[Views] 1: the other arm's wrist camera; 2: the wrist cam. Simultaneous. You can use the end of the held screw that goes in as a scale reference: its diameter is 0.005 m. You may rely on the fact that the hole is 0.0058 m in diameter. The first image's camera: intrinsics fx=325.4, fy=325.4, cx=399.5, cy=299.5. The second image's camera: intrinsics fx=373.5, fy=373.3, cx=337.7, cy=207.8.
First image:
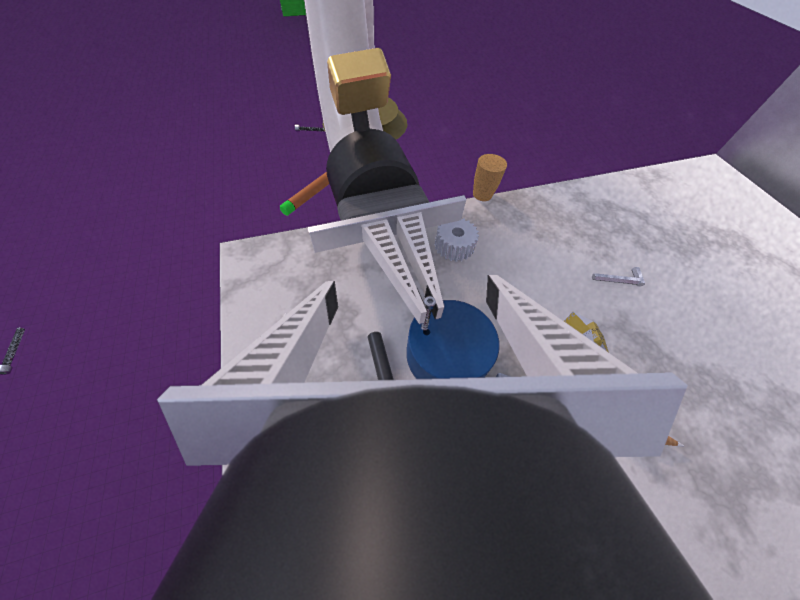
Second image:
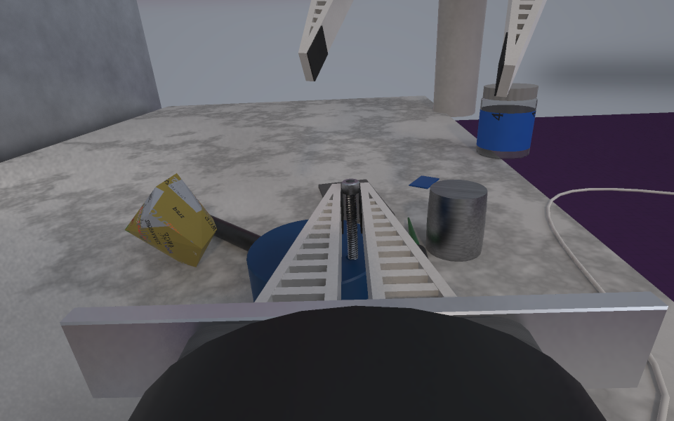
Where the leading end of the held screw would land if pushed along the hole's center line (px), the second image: (353, 260)
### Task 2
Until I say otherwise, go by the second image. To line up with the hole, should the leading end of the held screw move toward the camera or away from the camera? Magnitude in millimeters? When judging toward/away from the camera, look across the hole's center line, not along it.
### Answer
Away, 3.4 mm
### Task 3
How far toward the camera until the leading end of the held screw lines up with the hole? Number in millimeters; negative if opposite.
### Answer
-3.4
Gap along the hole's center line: 1.7 mm
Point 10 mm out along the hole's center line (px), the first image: (427, 325)
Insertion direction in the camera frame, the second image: [0.05, 0.91, 0.40]
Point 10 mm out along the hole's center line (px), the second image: (350, 239)
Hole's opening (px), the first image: (426, 331)
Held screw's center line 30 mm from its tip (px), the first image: (428, 307)
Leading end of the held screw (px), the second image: (353, 257)
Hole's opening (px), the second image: (351, 257)
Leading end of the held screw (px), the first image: (424, 327)
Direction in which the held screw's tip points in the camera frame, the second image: [0.05, 0.91, 0.40]
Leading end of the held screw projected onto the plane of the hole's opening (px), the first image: (424, 328)
